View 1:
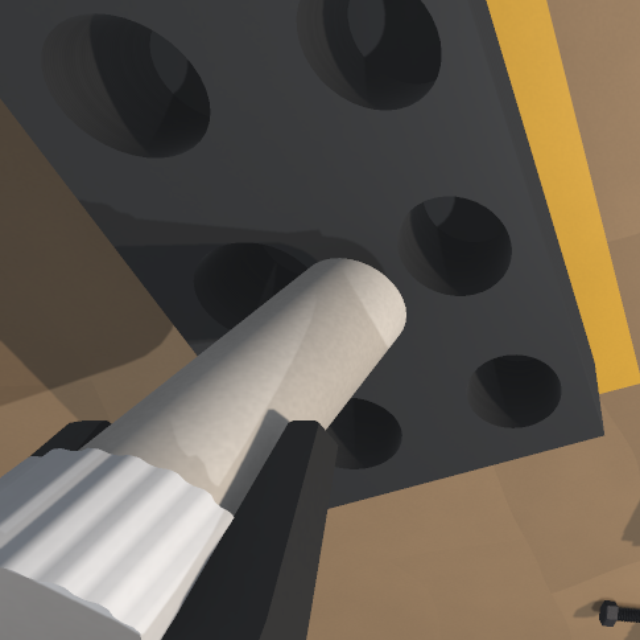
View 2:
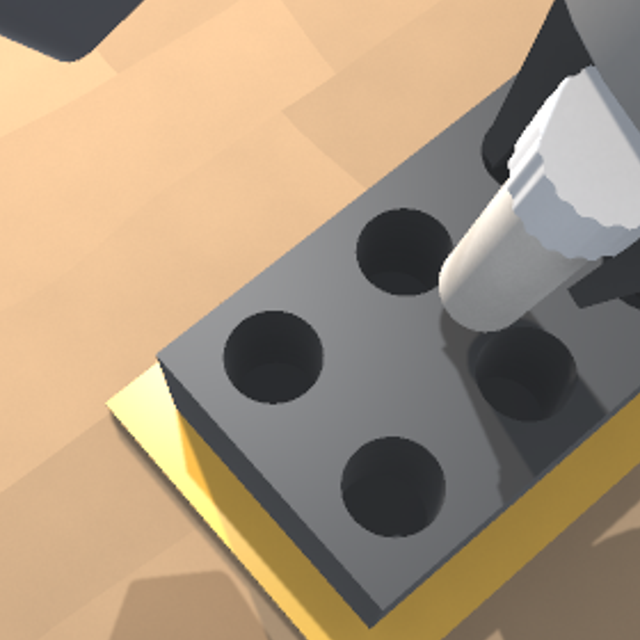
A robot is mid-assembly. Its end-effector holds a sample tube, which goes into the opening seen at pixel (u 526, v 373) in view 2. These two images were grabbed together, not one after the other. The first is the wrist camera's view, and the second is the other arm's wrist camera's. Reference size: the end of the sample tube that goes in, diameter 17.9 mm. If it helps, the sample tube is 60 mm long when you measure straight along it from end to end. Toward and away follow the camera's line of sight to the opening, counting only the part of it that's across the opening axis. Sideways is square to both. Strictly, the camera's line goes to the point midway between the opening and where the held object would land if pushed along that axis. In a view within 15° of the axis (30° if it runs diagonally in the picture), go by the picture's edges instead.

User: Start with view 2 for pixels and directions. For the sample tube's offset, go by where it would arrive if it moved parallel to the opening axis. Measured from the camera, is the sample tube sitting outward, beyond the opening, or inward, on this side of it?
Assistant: Outward

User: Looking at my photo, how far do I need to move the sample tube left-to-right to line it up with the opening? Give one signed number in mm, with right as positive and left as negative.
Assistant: +15 mm

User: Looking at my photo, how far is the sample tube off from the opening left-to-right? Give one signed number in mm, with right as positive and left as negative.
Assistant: -15 mm

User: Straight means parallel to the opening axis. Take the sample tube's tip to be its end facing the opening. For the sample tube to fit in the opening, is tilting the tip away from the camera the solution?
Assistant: No

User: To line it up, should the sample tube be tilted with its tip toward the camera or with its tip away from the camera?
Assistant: Tilt it 6° with its tip toward the camera.

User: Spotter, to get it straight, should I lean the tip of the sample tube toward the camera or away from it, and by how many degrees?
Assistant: Toward the camera, 6°

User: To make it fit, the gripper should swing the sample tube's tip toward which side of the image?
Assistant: Right

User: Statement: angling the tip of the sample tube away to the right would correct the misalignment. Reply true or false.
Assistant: true
